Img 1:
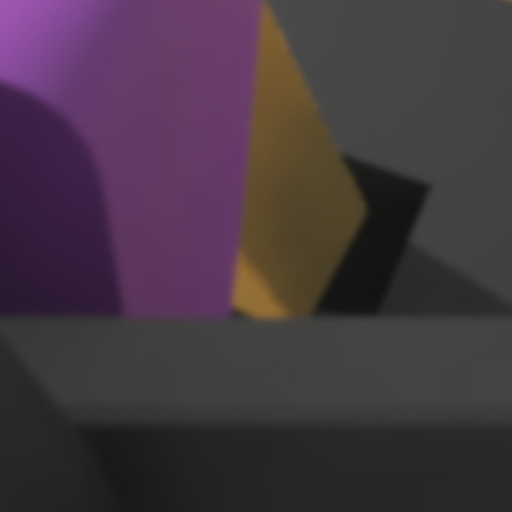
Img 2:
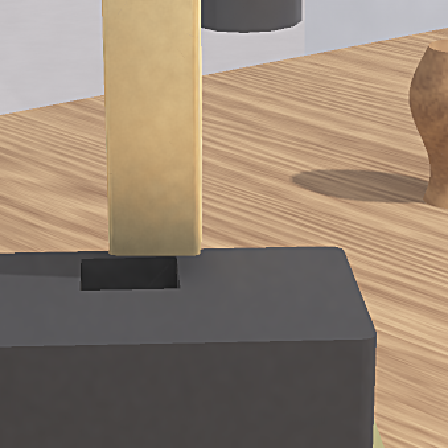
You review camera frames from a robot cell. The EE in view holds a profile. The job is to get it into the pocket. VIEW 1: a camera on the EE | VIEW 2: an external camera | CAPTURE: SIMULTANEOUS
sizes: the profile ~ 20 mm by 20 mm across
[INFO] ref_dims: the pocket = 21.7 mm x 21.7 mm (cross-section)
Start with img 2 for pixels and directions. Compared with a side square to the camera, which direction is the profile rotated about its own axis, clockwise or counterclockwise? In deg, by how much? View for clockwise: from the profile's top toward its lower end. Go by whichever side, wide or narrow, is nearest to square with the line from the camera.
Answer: clockwise, 3°

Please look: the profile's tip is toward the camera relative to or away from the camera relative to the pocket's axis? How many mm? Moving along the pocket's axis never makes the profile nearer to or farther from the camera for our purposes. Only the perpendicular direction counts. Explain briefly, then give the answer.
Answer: Img 2: lower end at [156, 239], pocket at [129, 273]
Img 1: lower end at [276, 242], pocket at [338, 231]
Let g be the gap along the axis, d the offset away from img 2's camera, and s the offset to the right in img 2
s ≈ 6.1 mm
In img 2 it looks 7.5 mm out along the axis: 0.95 g + 0.32 d = 7.5
In img 1 it looks -7.8 mm across the axis (right is positive): -0.88 d - 0.48 s = -7.8
Solving: g = 6.0 mm, d = 5.5 mm
Answer: away, 5.5 mm

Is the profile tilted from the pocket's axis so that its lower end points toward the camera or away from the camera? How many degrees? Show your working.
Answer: If it were straight, the profile would be seen about 72° from end-on
It's seen about 70° from end-on
Its top leans 72 - 70 = 2° toward the camera, so its lower end points away from the camera
Answer: away, 2°

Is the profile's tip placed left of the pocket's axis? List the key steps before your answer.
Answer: Lower end at [156, 239], pocket at [129, 273]
Gap along the axis ≈ 6.1 mm
Pushed straight in, it lands at [156, 265]
Its miss has a component of 27.5 px right
Scale that way ≈ 4.49 px/mm
Offset = 27.5 / 4.49 = 6.1 mm
Answer: no
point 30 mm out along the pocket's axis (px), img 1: [294, 171]
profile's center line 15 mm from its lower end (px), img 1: [253, 209]
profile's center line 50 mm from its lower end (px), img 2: [152, 18]
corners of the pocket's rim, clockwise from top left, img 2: [81, 258], [176, 256], [180, 288], [79, 290]
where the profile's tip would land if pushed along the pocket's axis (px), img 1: [285, 252]
